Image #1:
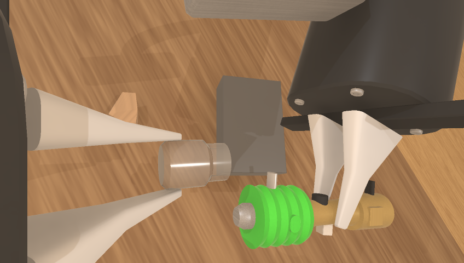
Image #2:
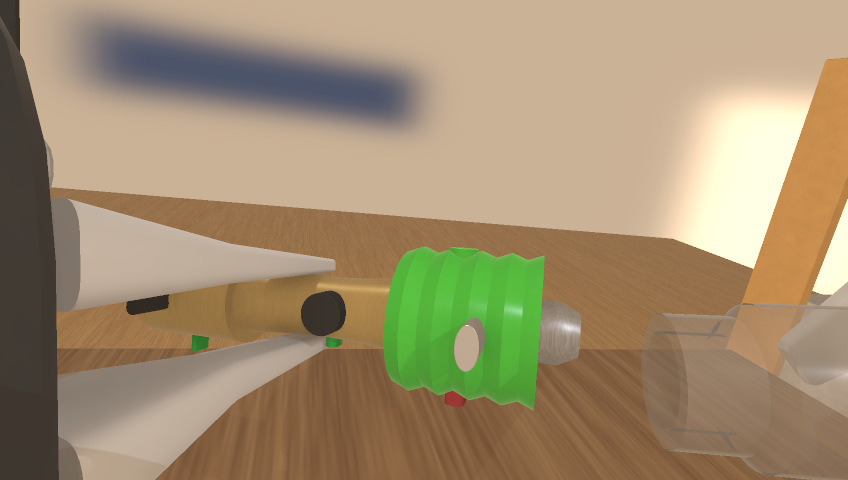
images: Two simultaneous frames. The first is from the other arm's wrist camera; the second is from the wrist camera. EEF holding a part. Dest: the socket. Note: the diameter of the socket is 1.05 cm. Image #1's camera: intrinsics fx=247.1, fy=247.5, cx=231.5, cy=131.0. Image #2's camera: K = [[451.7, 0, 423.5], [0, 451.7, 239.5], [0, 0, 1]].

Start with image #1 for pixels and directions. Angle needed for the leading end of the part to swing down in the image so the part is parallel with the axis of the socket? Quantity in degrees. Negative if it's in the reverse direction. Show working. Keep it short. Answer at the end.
Leading end at (236, 216)
50 mm back along its center line: (333, 212)
If it were straight, that would be at (329, 201)
The difference has a component of 10.6 px down in the image
At about 2.2 px/mm, that's 10.6 / 2.2 = 4.8 mm
Its back end leans asin(4.8 / 50) = 6° that way, so its leading end points up in the image
Answer: 6
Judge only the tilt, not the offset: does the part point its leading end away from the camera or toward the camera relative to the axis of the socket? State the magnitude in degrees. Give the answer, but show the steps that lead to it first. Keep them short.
Leading end at (236, 216)
50 mm back along its center line: (333, 212)
If it were straight, that would be at (329, 201)
The difference has a component of 2.5 px toward the camera
At about 1.58 px/mm, that's 2.5 / 1.58 = 1.6 mm
Its back end leans asin(1.6 / 50) = 2° that way, so its leading end points away from the camera
Answer: Away, 2°
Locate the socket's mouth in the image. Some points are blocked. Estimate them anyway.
(223, 161)
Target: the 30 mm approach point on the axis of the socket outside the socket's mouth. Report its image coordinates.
(286, 158)
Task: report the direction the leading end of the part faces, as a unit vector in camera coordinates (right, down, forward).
[-0.93, -0.09, -0.36]
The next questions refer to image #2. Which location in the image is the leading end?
(578, 335)
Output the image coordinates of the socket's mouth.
(661, 379)
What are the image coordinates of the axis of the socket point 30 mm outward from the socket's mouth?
(397, 362)
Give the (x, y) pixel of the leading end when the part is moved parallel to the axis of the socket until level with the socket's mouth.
(612, 337)
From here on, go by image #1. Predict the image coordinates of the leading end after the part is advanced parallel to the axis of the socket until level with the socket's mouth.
(223, 218)
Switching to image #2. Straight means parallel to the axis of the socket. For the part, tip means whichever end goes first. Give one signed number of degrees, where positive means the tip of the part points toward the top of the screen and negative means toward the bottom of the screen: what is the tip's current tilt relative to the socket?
-4
